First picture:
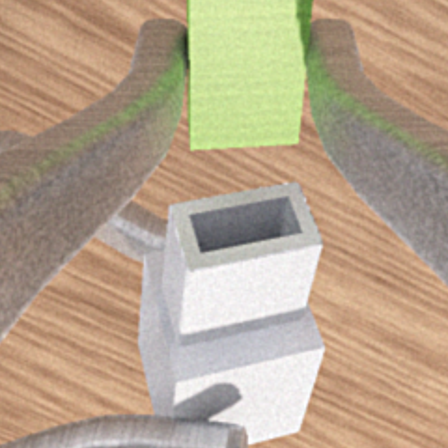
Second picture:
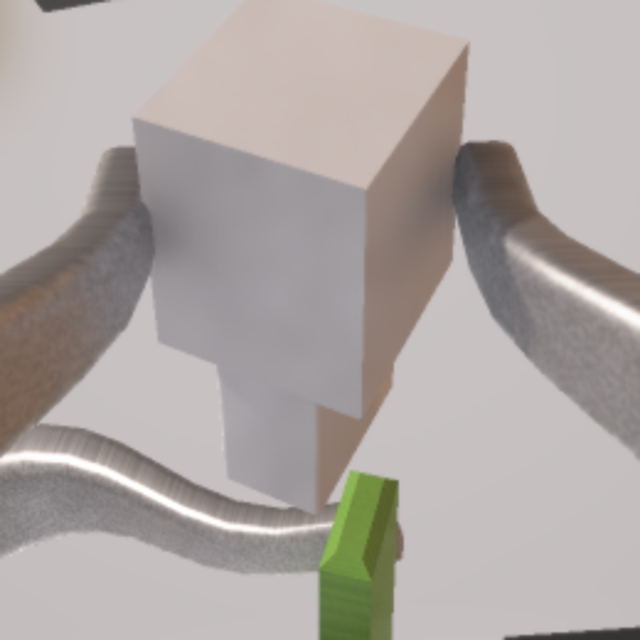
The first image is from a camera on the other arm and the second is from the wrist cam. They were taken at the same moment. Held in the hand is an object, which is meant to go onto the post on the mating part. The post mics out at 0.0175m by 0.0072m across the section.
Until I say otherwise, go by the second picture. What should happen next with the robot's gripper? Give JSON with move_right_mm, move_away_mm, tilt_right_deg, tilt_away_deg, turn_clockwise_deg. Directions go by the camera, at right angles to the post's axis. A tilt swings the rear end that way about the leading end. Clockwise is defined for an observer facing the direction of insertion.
{"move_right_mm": 6.7, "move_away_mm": -2.1, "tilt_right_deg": 0, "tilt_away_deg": 4, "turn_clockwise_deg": -11}

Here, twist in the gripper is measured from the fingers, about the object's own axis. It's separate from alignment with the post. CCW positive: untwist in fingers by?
+27°

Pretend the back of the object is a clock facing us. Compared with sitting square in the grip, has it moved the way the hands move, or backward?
It has moved the way the hands move, 27°.
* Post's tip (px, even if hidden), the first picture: [241, 137]
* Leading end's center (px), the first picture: [245, 223]
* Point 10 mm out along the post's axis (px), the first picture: [239, 175]
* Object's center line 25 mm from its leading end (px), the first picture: [231, 302]
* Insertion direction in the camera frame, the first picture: [0.03, -0.76, -0.65]
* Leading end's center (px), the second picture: [311, 428]
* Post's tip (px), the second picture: [360, 514]
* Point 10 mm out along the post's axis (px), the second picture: [361, 464]
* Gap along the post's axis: 14.3 mm
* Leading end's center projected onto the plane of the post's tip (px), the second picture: [312, 501]
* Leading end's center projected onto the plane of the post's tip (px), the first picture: [248, 170]

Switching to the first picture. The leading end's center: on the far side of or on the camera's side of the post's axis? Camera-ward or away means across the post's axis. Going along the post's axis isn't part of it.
Camera's side
